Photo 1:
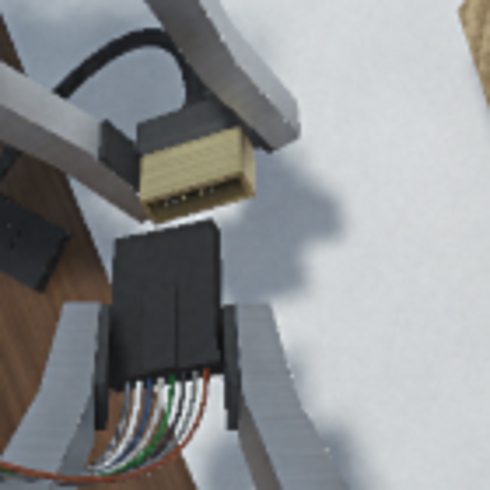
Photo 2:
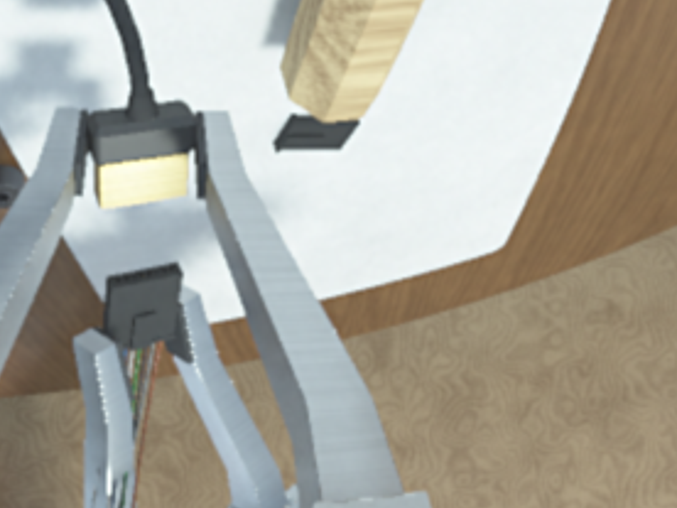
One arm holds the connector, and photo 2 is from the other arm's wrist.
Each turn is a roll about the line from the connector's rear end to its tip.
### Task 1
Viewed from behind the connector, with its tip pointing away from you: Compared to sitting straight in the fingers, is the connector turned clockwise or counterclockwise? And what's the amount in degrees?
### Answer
counterclockwise, 21°
